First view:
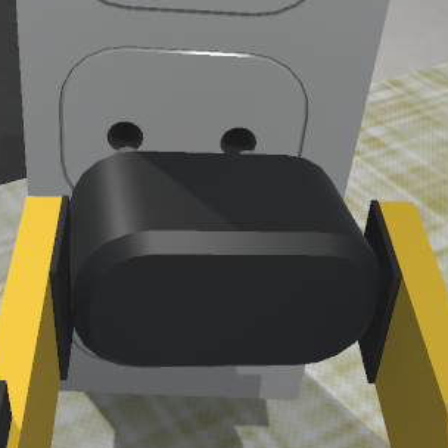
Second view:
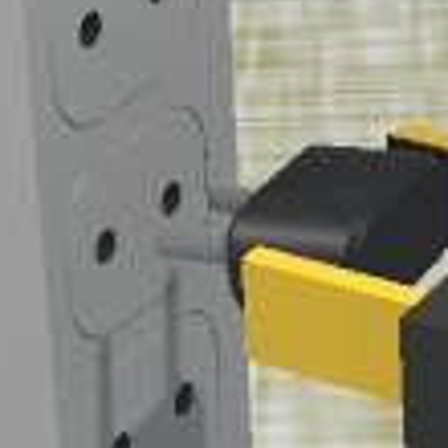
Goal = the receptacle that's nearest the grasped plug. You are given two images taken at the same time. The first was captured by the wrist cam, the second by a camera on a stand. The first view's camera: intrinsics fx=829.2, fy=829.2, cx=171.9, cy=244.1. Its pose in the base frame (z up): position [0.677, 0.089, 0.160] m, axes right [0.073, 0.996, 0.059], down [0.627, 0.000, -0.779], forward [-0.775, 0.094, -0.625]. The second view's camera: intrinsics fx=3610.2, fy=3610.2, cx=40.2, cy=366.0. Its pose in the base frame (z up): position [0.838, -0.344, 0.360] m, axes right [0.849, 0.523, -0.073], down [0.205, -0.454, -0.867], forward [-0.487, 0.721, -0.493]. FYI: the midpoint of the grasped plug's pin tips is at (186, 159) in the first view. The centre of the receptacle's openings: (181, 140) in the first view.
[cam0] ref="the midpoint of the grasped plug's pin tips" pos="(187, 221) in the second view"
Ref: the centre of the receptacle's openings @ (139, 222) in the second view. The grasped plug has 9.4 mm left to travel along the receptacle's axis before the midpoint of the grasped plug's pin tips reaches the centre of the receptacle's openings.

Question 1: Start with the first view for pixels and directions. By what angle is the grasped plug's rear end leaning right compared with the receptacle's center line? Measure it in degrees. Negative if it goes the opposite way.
7
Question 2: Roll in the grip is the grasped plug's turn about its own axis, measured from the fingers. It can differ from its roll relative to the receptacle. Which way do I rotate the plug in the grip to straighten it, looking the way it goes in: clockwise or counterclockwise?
counterclockwise
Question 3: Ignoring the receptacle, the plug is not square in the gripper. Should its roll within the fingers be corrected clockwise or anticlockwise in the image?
Anticlockwise
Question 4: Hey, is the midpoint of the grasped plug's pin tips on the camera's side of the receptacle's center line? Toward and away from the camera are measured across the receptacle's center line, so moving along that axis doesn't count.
Yes
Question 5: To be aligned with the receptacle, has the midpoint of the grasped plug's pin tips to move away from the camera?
Yes
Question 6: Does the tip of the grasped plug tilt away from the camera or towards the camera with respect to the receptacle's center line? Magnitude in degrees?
Away, 5 degrees
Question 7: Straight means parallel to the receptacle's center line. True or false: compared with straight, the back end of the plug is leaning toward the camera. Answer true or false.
true
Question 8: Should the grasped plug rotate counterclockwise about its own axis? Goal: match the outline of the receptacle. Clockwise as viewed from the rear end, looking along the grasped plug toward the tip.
Yes
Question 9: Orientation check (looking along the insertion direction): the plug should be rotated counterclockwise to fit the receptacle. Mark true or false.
True
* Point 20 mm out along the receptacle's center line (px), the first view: (183, 210)
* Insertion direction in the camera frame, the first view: [0.00, -0.63, 0.78]
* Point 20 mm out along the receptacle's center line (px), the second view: (241, 249)
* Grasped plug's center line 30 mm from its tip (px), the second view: (354, 236)
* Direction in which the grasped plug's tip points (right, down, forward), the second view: [-0.86, -0.10, 0.50]
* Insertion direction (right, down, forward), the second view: [-0.81, -0.24, 0.54]
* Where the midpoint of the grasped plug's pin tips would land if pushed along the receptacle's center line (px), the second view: (140, 209)
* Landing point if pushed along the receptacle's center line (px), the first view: (186, 128)
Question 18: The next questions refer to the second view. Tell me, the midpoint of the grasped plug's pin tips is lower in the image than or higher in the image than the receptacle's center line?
Higher
